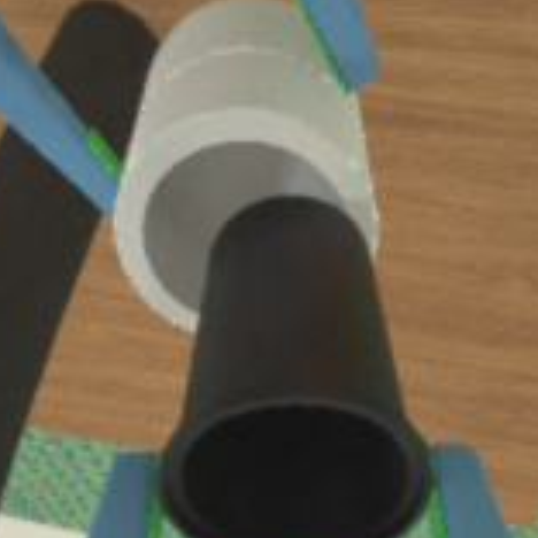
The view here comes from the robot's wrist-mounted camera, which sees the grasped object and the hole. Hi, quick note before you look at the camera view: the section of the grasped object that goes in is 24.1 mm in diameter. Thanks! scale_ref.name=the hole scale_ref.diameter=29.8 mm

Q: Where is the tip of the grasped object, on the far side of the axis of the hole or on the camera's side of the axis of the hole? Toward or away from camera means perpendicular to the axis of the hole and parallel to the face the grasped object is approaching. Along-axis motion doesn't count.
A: Far side
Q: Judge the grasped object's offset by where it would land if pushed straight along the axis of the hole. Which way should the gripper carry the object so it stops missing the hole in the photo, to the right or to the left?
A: It should carry it to the left.
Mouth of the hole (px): (246, 243)
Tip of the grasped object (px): (289, 270)
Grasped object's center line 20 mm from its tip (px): (291, 360)
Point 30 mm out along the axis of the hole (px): (241, 386)
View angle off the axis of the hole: 32.3°
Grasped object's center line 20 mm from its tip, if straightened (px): (292, 360)
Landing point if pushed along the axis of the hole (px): (289, 269)
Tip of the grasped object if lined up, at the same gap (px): (246, 244)
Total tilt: 0.2°
